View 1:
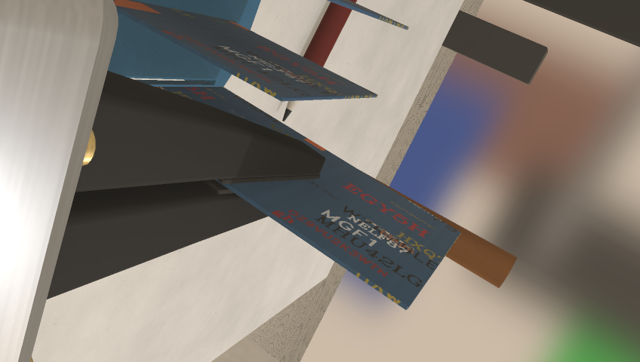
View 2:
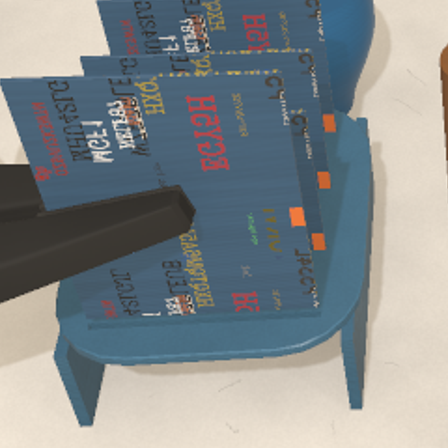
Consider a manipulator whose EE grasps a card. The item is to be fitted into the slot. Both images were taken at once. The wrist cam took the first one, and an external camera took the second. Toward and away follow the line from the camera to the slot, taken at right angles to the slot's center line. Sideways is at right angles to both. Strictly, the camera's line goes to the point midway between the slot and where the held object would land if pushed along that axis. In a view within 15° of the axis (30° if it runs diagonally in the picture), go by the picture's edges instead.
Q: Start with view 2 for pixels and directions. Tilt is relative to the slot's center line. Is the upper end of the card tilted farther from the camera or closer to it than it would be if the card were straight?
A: closer

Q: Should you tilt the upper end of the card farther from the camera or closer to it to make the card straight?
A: farther

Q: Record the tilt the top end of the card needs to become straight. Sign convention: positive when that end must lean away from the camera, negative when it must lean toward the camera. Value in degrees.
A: 2°
